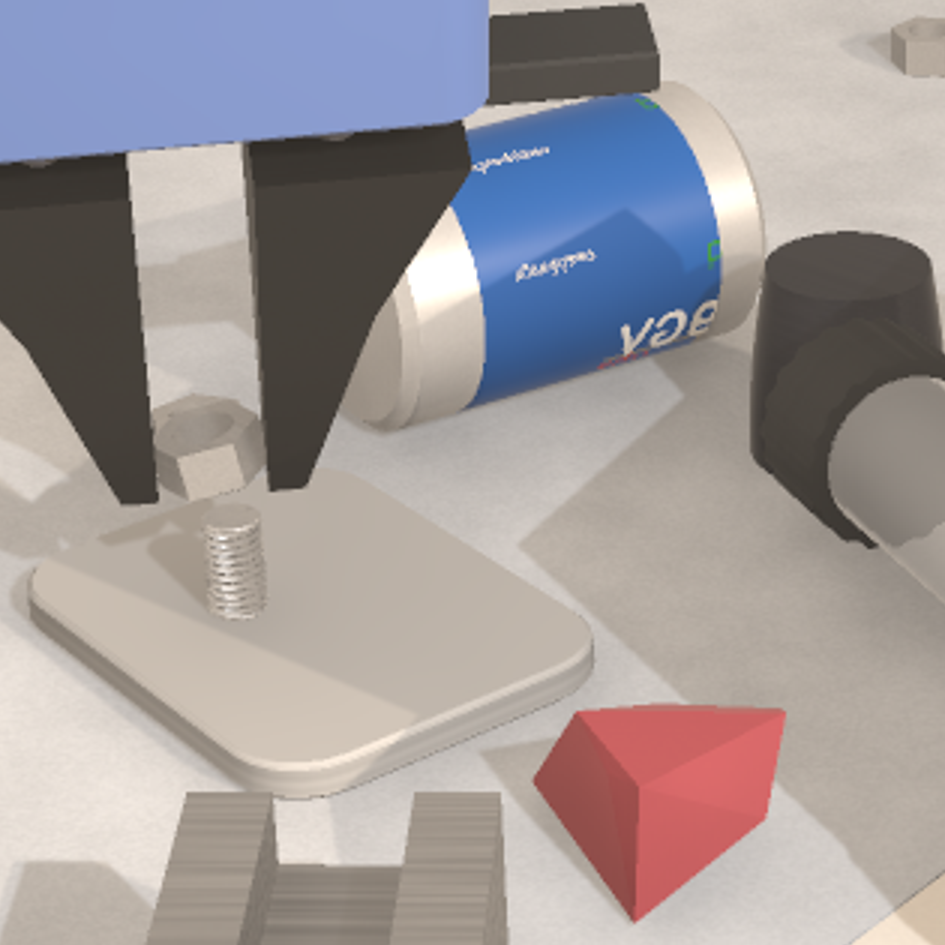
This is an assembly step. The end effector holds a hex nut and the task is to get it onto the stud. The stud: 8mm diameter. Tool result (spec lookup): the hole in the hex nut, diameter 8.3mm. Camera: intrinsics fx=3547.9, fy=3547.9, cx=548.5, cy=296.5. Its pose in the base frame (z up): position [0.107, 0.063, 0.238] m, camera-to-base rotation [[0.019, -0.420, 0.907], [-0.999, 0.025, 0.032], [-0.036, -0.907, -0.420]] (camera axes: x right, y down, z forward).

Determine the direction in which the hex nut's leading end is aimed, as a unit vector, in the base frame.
[0.03, -0.19, -0.98]
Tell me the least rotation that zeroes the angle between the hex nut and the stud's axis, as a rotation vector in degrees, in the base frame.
[11, 2, 0]
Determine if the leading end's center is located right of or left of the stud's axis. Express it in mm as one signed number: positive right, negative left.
-1.4
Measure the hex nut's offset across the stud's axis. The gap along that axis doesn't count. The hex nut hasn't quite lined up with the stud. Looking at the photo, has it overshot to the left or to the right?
It has overshot to the left.
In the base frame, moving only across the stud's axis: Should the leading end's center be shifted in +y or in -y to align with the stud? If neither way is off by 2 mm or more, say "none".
none
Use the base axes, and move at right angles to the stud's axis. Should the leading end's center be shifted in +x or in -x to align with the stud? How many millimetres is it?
+x, 0.7 mm
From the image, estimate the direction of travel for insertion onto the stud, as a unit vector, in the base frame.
[0.00, 0.00, -1.00]
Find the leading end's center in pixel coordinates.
(216, 473)
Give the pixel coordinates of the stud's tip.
(231, 516)
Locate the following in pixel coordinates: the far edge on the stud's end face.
(229, 502)
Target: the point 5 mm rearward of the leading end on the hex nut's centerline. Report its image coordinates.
(206, 440)
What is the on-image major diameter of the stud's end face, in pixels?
58 px
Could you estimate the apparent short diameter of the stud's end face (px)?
27 px
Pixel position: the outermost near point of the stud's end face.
(232, 529)
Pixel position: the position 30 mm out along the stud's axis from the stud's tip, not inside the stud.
(213, 308)
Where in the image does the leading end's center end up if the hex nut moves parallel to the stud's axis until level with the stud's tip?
(220, 519)
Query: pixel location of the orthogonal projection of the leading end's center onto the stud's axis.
(227, 470)
